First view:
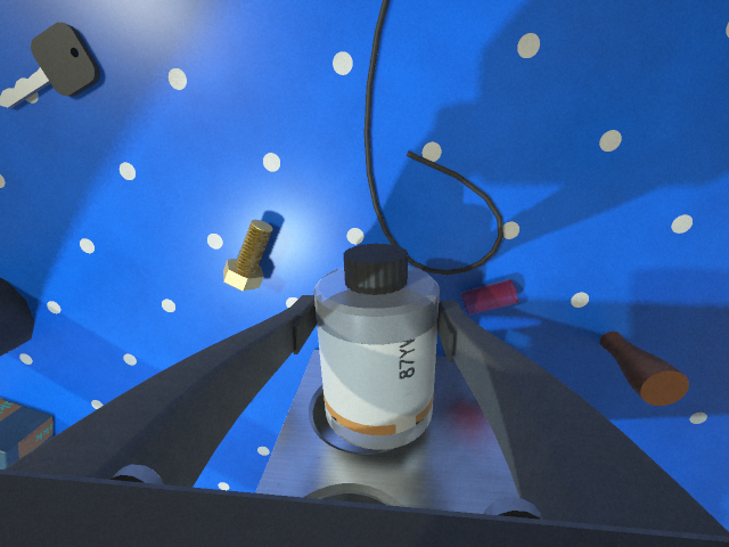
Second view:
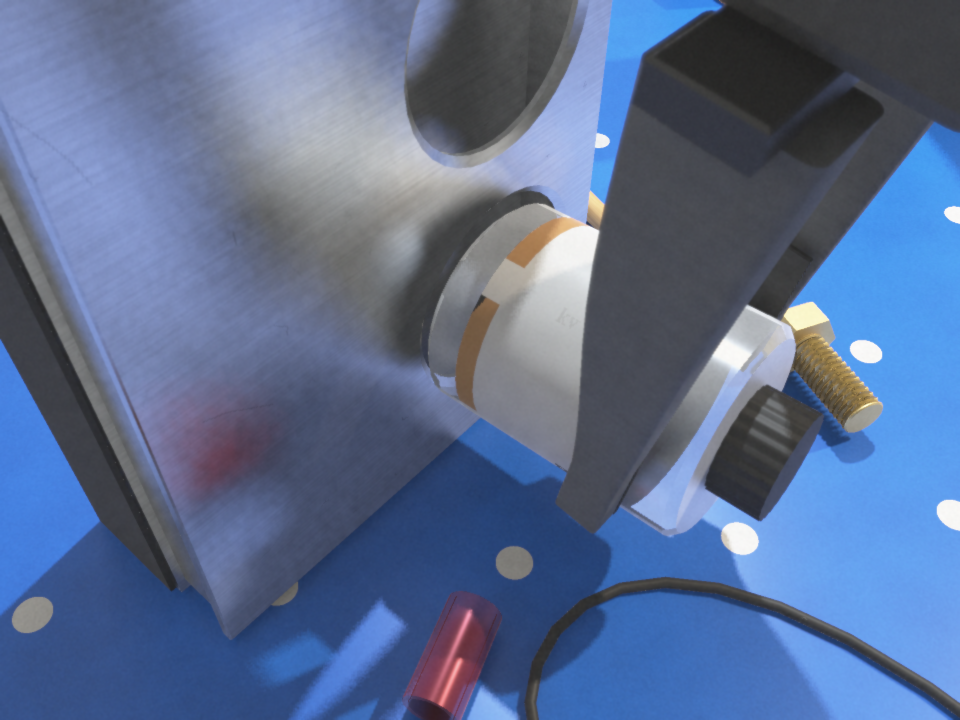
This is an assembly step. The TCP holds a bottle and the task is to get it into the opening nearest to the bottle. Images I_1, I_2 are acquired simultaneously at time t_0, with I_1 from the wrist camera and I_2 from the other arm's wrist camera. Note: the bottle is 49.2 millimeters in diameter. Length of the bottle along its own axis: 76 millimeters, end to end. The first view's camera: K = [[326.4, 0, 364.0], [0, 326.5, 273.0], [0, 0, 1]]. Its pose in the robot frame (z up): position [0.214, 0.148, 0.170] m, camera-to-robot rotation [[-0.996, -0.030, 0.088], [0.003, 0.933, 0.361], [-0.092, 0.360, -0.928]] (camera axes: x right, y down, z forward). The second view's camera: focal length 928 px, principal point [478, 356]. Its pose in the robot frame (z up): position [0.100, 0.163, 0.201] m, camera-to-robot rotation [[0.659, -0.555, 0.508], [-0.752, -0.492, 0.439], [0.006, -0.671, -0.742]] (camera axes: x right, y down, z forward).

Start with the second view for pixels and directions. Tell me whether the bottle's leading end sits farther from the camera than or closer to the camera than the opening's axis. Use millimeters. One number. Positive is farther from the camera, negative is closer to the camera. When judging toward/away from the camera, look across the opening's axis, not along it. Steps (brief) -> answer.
The second view: leading end at [493, 298], opening at [497, 289]
The first view: leading end at [378, 406], opening at [364, 405]
Let g be the gap along the axis, d the offset away from the second view's camera, and s the offset downward in the second view
s ≈ 2.4 mm
In the second view it looks 0.1 mm out along the axis: 0.89 g + 0.46 d = 0.1
In the first view it looks 6.4 mm across the axis (right is positive): -0.55 d + 0.84 s = 6.4
Solving: g = 4.2 mm, d = -8.0 mm
=> -8.0
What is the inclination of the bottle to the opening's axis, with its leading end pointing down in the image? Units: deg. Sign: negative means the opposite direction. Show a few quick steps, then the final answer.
Leading end at [493, 298]
50 mm back along its center line: [679, 404]
If it were straight, that would be at [675, 410]
The difference has a component of 7.0 px up in the image
At about 4.8 px/mm, that's 7.0 / 4.8 = 1.5 mm
Its rear end leans asin(1.5 / 50) = 2° that way, so its leading end points down in the image
=> 2
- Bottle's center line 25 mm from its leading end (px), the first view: [377, 362]
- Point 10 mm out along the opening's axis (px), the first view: [364, 389]
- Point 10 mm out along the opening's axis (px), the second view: [529, 309]
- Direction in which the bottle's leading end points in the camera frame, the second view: [-0.77, -0.47, 0.43]
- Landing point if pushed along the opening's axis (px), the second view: [479, 290]
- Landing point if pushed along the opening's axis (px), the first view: [378, 414]
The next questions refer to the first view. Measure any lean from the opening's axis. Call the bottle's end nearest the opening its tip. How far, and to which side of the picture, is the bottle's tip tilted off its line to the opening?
2° to the right
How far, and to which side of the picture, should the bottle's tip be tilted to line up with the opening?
2° to the left
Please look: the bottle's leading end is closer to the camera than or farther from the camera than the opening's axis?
Closer
